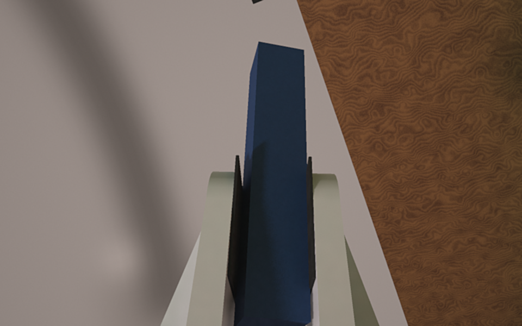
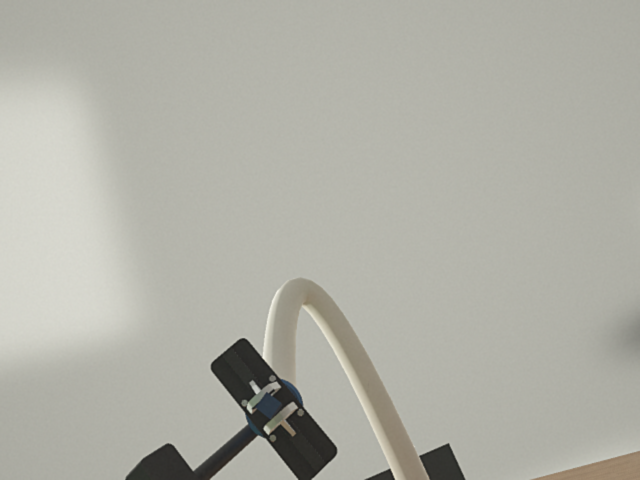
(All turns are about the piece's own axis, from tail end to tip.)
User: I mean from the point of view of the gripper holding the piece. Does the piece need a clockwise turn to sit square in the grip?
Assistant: No
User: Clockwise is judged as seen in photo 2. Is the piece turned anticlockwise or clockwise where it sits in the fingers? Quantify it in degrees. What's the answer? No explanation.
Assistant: Anticlockwise, 13°
